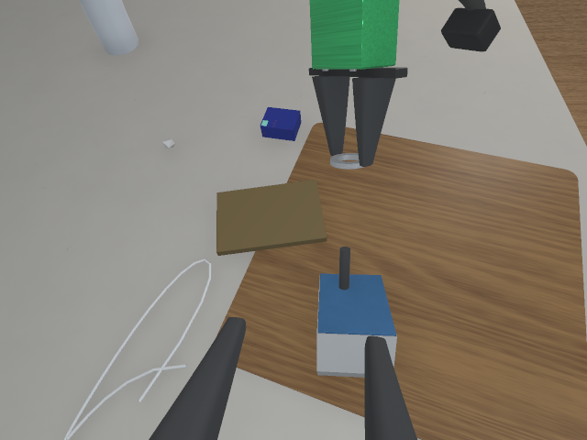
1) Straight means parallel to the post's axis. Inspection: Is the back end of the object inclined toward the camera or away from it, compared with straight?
The back end is inclined 3° toward the camera.
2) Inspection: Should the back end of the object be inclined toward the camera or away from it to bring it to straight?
The back end should be inclined 3° away from the camera.
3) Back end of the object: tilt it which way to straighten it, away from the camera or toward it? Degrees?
Away from the camera, 3°
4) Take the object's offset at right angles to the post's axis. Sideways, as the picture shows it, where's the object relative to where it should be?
Too far right
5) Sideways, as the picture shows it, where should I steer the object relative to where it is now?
Further left
